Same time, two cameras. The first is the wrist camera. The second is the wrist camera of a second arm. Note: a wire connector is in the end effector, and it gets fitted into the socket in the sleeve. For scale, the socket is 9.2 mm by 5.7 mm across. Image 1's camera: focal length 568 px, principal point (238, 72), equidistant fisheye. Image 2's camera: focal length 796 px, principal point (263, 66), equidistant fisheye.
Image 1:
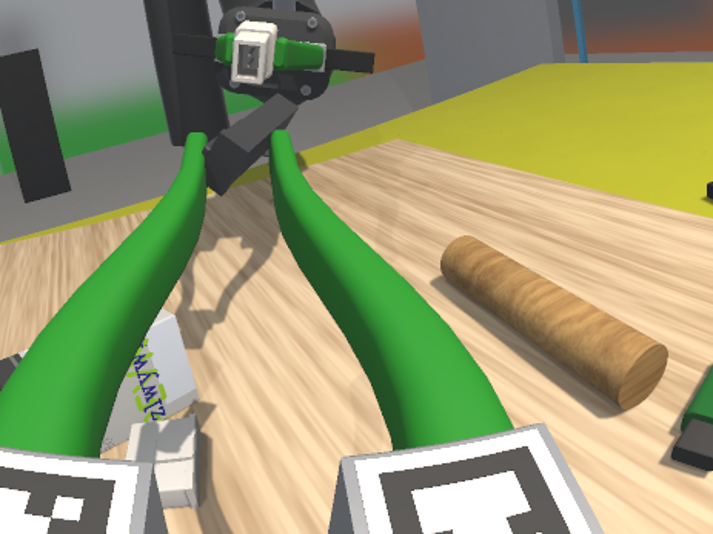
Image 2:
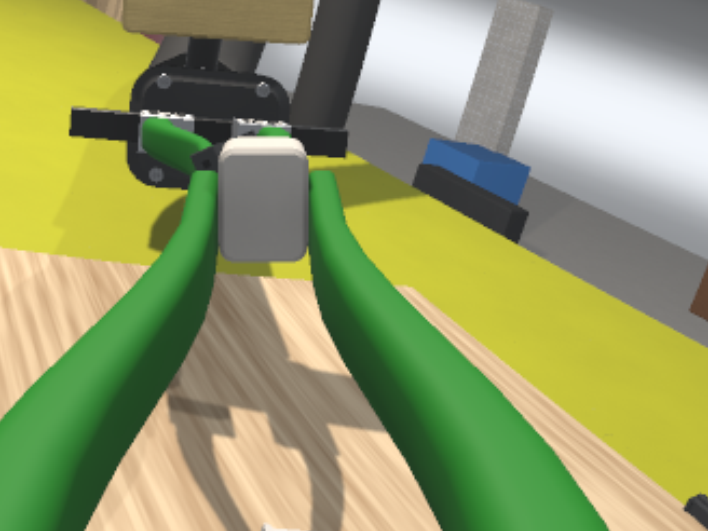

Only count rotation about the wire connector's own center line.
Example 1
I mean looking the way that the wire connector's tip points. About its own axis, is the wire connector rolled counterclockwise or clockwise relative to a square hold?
clockwise
